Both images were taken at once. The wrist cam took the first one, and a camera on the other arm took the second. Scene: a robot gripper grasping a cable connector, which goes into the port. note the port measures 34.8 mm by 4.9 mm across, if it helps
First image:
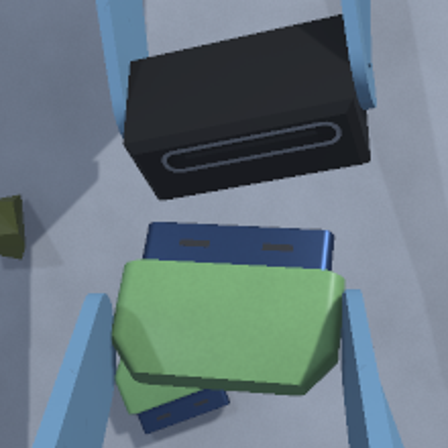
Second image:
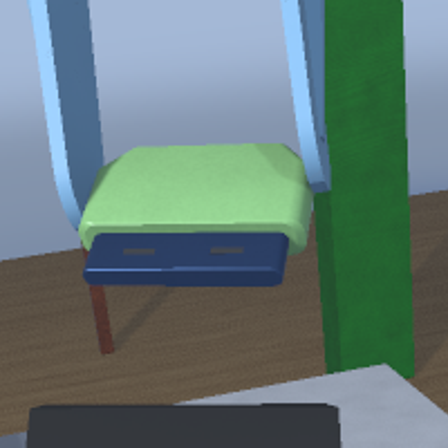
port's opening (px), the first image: (249, 147)
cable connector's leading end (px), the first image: (240, 230)
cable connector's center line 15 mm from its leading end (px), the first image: (229, 306)
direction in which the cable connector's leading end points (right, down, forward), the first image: [0.12, -0.91, 0.40]
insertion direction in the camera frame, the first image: [-0.01, -0.87, 0.50]
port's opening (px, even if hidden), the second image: (178, 419)
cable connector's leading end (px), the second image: (180, 278)
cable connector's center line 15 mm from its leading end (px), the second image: (196, 214)
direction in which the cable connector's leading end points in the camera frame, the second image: [-0.15, 0.83, -0.53]
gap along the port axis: 23.6 mm
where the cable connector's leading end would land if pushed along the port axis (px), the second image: (176, 400)
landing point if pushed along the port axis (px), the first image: (241, 129)
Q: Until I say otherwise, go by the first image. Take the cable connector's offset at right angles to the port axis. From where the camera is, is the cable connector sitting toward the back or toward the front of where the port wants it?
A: front
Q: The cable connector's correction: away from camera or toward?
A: Away from the camera.
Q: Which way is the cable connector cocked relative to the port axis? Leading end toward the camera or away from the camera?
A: toward
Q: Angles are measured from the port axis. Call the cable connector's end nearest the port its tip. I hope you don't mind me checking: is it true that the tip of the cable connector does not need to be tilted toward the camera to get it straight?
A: Yes
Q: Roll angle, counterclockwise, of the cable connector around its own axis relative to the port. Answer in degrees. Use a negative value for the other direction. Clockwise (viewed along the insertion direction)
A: -9
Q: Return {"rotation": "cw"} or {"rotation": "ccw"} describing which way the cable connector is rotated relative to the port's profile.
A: {"rotation": "cw"}
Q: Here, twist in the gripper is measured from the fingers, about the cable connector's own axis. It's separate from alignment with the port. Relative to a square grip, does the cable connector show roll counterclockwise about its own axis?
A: yes
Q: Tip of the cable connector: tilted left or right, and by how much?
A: Right by 7°
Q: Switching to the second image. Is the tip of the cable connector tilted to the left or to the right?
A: The tip is tilted to the left.
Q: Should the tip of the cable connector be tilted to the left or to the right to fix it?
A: The tip should be tilted to the right.
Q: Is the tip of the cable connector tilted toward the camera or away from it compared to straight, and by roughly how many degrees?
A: Toward the camera, 4°
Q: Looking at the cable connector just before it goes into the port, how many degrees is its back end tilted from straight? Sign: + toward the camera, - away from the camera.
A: -4°
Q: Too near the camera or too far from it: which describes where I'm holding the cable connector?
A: Too near the camera.
